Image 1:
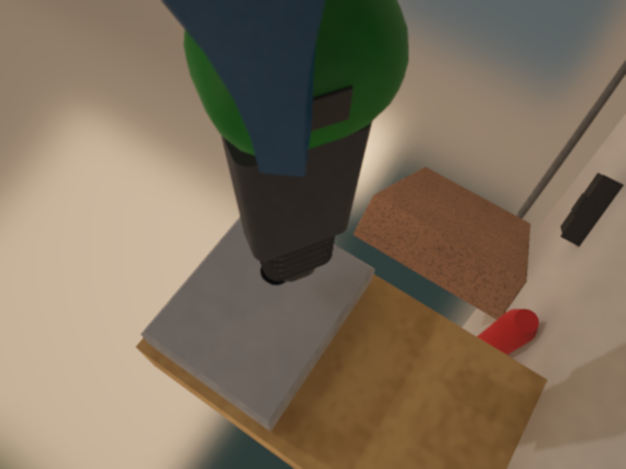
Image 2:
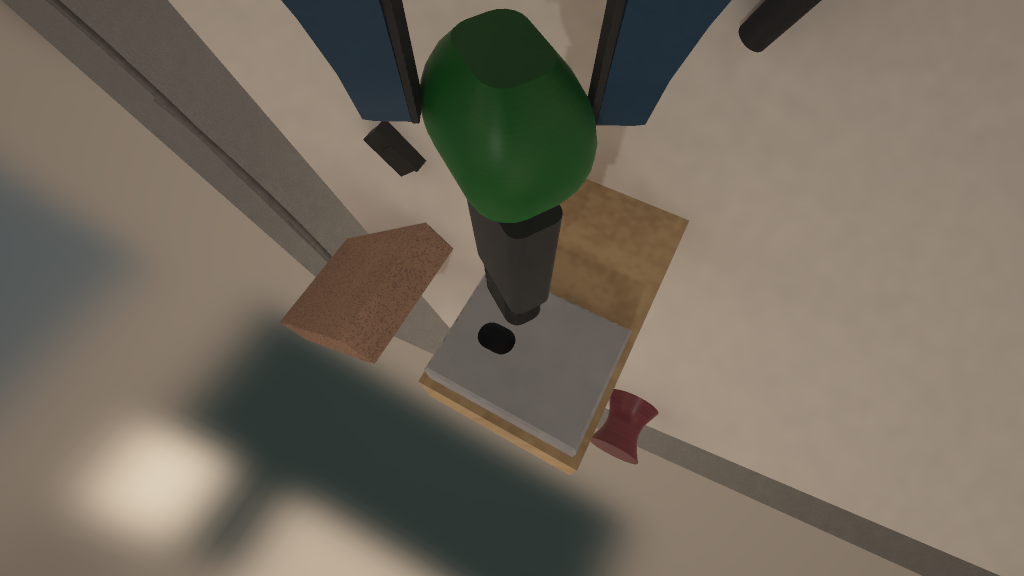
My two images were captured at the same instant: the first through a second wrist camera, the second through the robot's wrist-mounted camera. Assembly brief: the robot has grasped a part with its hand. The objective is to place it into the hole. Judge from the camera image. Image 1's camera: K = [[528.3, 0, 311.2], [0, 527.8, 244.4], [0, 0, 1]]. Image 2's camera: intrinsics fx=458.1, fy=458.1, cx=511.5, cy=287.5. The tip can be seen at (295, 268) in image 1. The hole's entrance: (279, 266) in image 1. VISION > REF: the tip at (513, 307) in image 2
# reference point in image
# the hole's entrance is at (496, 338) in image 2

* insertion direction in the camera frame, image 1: [-0.03, 0.44, 0.90]
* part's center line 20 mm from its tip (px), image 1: (295, 228)
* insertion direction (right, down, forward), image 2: [0.02, 0.43, 0.90]
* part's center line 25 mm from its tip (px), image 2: (511, 263)
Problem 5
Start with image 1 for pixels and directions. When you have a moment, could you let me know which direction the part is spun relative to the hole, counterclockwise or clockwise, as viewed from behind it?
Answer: Clockwise
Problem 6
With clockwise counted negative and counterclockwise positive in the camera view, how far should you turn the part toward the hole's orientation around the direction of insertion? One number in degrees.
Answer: +33°
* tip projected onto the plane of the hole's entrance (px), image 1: (295, 286)
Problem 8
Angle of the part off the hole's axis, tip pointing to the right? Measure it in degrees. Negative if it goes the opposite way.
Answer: 0
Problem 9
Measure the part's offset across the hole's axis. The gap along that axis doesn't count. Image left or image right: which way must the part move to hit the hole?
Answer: Image left
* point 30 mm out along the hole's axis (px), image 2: (489, 295)
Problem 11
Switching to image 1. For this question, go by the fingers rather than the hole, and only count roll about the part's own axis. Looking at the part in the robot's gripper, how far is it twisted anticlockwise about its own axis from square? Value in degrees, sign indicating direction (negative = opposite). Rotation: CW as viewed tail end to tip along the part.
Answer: +29
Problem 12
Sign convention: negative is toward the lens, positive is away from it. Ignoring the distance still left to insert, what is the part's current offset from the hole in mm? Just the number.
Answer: -5.8
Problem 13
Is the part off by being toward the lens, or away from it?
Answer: Toward the lens, 5.8 mm.
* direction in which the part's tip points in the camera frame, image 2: [0.02, 0.43, 0.90]
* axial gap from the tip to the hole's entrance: 11.7 mm
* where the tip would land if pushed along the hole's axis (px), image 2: (514, 322)
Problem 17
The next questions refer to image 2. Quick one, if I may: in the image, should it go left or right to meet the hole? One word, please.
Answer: left
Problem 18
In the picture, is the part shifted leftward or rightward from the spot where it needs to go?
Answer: It's shifted rightward.
